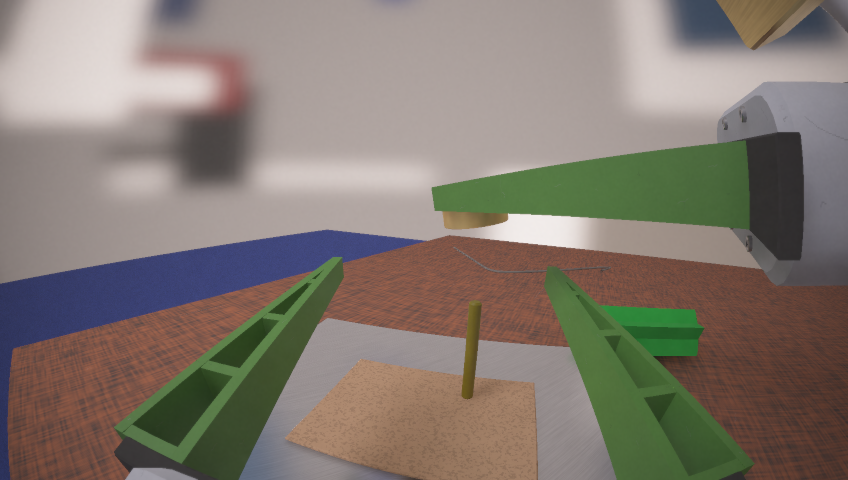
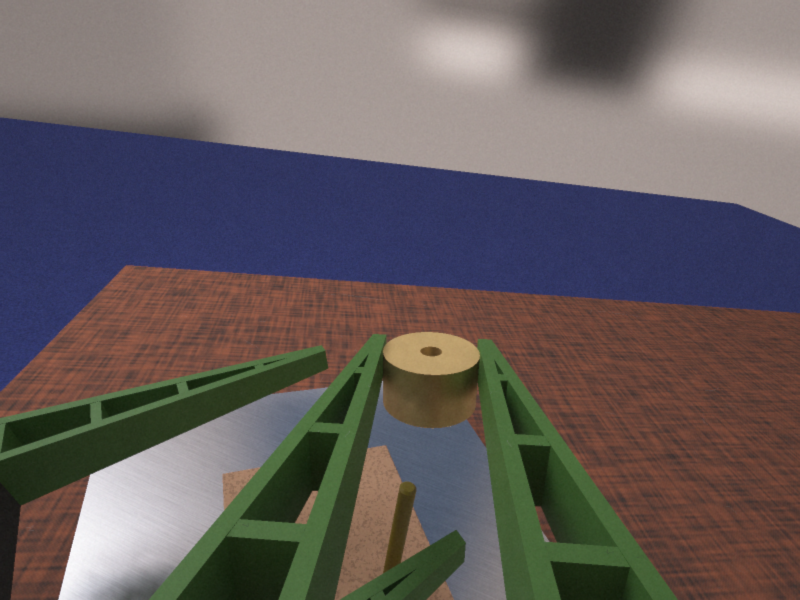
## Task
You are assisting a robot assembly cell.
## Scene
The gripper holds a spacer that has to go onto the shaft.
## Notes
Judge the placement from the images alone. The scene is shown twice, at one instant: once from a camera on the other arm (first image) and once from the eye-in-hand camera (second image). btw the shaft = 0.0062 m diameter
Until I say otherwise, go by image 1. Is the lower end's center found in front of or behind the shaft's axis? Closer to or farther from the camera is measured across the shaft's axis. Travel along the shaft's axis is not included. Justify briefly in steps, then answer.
Image 1: lower end at [476, 223], shaft at [475, 301]
Image 2: lower end at [429, 401], shaft at [408, 486]
Let g be the gap along the axis, d the offset away from image 1's camera, and s the offset to the right in image 1
s ≈ -1.8 mm
In image 1 it looks 35.8 mm out along the axis: 0.95 g + 0.32 d = 35.8
In image 2 it looks 1.0 mm across the axis (right is positive): 0.81 d + 0.59 s = 1.0
Solving: g = 36.8 mm, d = 2.5 mm
Answer: Behind
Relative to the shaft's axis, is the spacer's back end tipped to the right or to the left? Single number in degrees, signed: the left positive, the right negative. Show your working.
Lower end at [476, 223]
10 mm back along its center line: [473, 201]
If it were straight, that would be at [477, 201]
The difference has a component of 3.8 px to the left
At about 2.19 px/mm, that's 3.8 / 2.19 = 1.7 mm
Its back end leans asin(1.7 / 10) = 10° that way, so its lower end points to the right
Answer: 10
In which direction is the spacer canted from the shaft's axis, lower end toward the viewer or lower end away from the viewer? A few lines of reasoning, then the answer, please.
If it were straight, the spacer would be seen about 85° from end-on
It's seen about 82° from end-on
Its back end leans 85 - 82 = 3° toward the viewer, so its lower end points away from the viewer
Answer: Away
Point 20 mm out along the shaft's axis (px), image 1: [478, 260]
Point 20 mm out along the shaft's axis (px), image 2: [416, 445]
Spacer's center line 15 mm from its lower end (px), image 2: [430, 359]
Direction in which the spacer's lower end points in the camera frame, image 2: [-0.02, 0.94, 0.35]
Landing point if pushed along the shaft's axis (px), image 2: [412, 480]
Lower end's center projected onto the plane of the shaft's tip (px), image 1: [471, 299]
